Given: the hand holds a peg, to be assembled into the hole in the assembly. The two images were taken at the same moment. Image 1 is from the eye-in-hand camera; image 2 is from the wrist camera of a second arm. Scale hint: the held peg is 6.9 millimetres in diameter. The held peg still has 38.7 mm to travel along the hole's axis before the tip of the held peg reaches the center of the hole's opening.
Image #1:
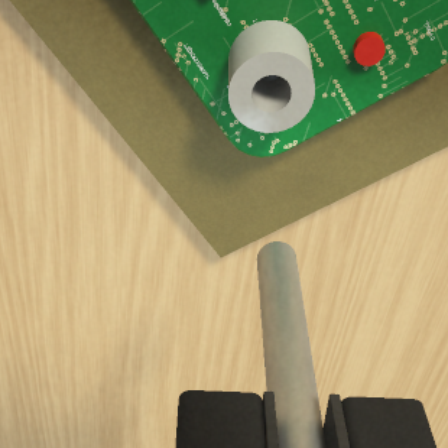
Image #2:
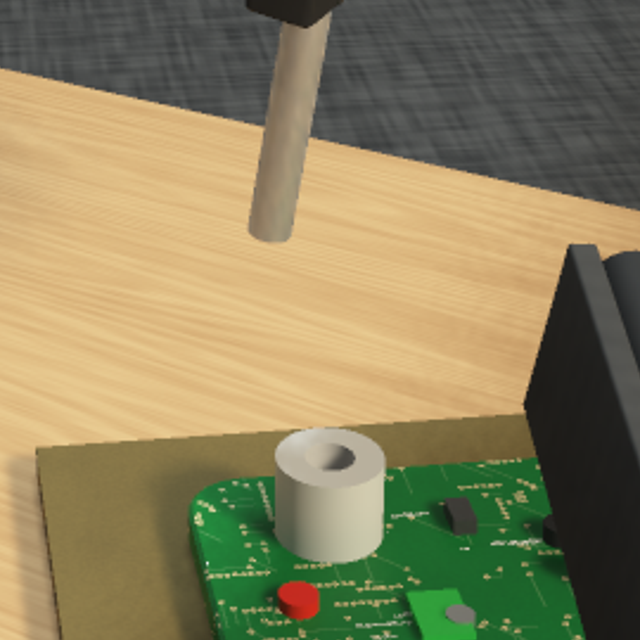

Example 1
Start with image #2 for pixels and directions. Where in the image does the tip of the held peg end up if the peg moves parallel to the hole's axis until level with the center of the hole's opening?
[268, 441]

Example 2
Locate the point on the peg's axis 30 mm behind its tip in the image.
[299, 61]

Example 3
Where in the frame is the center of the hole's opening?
[329, 456]

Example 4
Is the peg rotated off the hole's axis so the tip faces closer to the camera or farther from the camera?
farther

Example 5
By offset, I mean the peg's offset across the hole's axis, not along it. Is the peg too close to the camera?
No.

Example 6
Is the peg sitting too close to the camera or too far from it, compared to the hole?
Too far

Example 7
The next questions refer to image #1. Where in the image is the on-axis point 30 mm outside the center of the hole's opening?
[277, 179]

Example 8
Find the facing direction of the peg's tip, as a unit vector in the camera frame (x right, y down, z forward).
[0.03, -0.61, 0.79]

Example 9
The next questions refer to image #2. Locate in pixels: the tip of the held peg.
[269, 231]

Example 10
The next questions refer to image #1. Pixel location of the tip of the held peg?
[276, 258]

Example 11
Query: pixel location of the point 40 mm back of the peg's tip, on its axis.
[294, 413]

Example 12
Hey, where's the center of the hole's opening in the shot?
[271, 94]

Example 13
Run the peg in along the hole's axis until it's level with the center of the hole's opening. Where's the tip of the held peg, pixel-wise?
[268, 140]

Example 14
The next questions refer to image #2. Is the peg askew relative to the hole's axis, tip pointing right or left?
left

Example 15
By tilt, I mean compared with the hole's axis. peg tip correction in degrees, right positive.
8

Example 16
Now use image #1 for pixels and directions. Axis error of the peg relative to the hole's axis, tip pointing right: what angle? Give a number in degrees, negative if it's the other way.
-2

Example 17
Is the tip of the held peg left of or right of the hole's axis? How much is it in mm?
left, 1 mm

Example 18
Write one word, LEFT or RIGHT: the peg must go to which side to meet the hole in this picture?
RIGHT
